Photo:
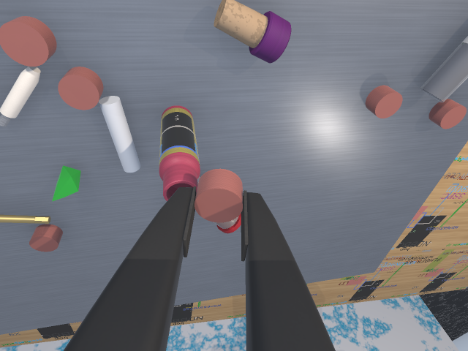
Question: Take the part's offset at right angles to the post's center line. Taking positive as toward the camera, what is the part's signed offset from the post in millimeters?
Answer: +7.8 mm
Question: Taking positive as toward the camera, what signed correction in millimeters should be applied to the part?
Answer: -7.8 mm
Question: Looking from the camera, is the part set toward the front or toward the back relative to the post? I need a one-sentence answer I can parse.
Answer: It is set toward the front.
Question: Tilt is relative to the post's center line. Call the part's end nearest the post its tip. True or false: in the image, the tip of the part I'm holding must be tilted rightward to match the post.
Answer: False
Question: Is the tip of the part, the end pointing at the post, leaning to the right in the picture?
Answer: Yes
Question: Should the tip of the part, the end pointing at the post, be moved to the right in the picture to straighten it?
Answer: No
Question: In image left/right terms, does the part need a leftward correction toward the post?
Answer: Yes
